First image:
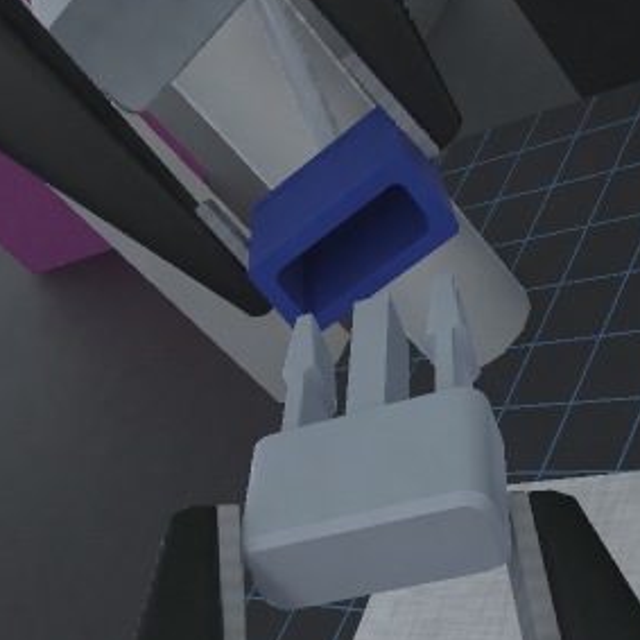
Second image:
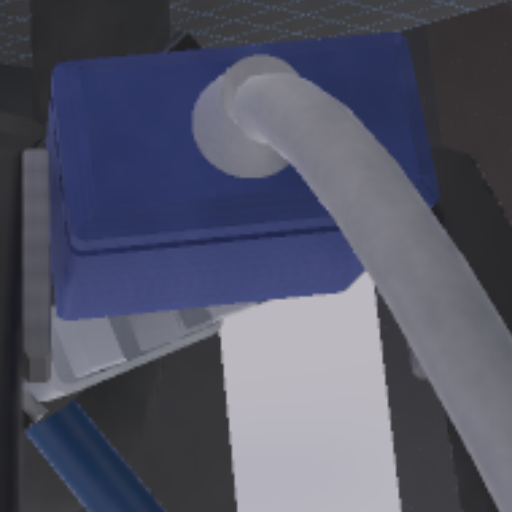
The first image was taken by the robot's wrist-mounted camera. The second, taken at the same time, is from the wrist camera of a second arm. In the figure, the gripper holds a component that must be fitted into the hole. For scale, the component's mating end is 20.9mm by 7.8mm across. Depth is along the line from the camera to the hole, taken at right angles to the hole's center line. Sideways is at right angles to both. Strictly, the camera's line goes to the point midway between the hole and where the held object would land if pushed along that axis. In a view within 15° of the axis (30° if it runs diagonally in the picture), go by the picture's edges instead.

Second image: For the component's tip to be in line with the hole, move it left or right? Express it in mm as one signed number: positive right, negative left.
-2.3
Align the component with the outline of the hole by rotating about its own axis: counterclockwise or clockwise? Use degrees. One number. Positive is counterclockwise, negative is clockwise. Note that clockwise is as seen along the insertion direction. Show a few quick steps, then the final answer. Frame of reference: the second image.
Across its tip, its midline runs from (173, 263) to (200, 329)
Matched to the hole, that would run from (182, 261) to (191, 331)
So it's rolled about 17° clockwise
Final answer: 17
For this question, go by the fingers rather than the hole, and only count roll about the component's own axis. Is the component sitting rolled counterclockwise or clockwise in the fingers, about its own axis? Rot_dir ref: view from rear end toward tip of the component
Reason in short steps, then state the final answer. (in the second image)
Across its tip, its midline runs from (173, 263) to (200, 329)
Square in the fingers, that would run from (162, 270) to (211, 321)
So it's rolled about 22° counterclockwise
Final answer: counterclockwise
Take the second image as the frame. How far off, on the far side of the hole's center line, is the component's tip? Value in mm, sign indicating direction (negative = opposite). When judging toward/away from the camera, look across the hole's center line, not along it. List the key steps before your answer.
The second image: tip at (186, 296), hole at (194, 233)
The first image: tip at (382, 321), hole at (352, 252)
Let g be the gap along the axis, d the offset away from the second image's camera, and s the offset to the right in the second image
s ≈ 2.3 mm
In the second image it looks 6.6 mm out along the axis: 0.3 g - 0.95 d + 0.03 s = 6.6
In the first image it looks 8.4 mm out along the axis: 0.36 g + 0.4 d - 0.84 s = 8.4
Solving: g = 26.9 mm, d = 1.6 mm
Final answer: 1.6
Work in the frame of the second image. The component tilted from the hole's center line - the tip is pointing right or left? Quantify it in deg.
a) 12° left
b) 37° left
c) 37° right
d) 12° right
d
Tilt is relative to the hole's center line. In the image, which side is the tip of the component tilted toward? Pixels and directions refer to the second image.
Right
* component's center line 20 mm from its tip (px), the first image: (377, 432)
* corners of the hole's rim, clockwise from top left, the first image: (271, 276), (398, 178), (435, 227), (308, 320)
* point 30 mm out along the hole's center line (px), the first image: (364, 346)
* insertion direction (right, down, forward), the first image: [0.04, -0.56, 0.83]
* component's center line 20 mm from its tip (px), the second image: (135, 319)
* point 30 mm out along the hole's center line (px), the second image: (158, 305)
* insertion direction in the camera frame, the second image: [0.04, -0.32, -0.95]
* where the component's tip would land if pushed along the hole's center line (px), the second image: (224, 230)
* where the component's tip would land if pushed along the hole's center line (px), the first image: (368, 239)
